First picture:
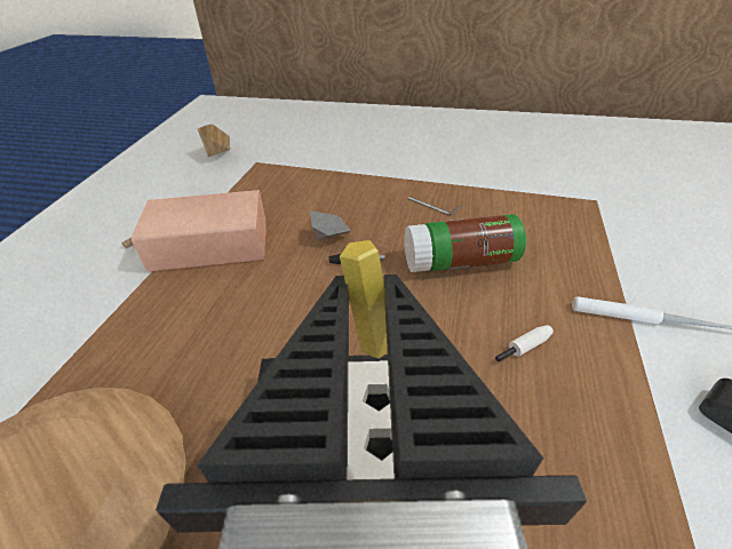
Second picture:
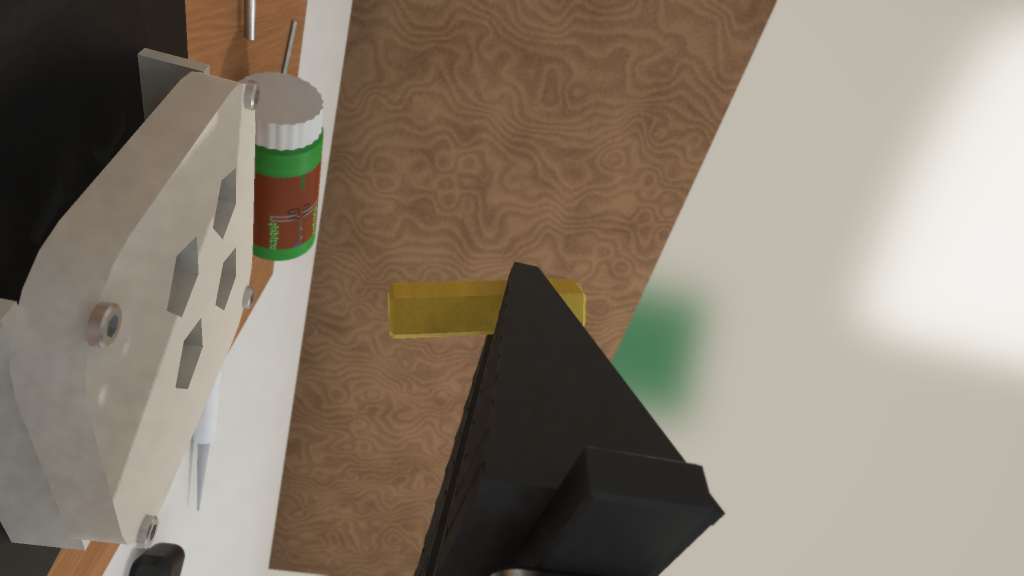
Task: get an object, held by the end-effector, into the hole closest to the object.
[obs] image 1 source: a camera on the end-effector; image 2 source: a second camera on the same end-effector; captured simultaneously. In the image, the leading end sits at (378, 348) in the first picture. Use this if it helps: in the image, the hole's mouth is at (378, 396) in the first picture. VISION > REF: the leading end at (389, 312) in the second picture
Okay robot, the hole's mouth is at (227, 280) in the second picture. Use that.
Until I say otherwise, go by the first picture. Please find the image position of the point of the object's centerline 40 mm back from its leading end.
(360, 259)

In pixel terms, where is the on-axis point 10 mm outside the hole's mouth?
(378, 383)

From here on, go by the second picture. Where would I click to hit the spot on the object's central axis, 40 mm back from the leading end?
(561, 307)

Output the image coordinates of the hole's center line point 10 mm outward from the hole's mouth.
(276, 289)

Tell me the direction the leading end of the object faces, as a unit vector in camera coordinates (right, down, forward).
[-0.97, 0.02, -0.23]

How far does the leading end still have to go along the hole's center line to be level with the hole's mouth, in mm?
34 mm

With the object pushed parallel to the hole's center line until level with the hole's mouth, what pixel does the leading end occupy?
(227, 280)

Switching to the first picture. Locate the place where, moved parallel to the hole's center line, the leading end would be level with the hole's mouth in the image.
(378, 396)

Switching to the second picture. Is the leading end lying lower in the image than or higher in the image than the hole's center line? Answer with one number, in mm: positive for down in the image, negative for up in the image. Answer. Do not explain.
0

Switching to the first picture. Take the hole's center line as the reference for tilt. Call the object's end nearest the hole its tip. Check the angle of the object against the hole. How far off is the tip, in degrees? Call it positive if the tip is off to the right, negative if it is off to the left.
+9°

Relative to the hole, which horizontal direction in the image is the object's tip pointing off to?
Right
